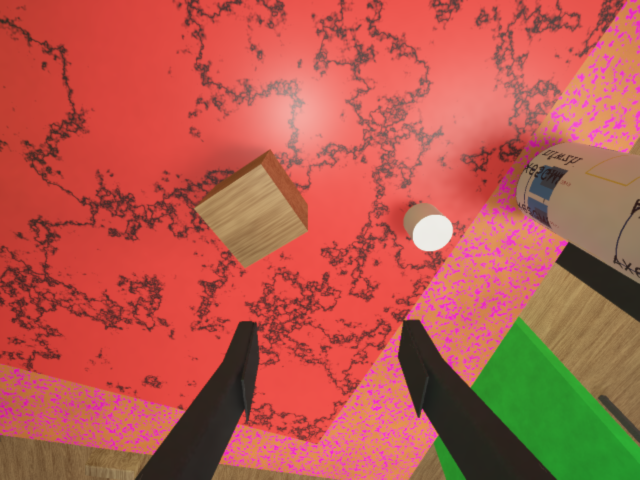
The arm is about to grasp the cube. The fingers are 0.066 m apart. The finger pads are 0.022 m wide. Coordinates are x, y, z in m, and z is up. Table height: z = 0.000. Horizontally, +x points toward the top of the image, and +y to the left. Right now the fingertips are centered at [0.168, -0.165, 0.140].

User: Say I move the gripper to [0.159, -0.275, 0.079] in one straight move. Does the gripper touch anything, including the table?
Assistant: No

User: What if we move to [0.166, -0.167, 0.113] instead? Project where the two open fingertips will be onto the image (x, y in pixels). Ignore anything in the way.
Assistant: [268, 307] and [389, 306]

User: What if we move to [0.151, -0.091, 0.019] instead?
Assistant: [189, 251] and [270, 251]

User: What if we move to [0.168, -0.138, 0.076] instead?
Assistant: [228, 269] and [331, 269]

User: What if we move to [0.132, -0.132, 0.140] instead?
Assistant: [197, 395] and [328, 393]

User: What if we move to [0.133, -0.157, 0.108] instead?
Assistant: [255, 346] and [365, 345]

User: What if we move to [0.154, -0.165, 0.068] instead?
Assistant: [273, 280] and [369, 280]

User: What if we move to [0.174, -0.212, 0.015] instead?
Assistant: [337, 222] and [418, 223]

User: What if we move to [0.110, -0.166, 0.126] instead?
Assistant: [270, 400] and [383, 398]
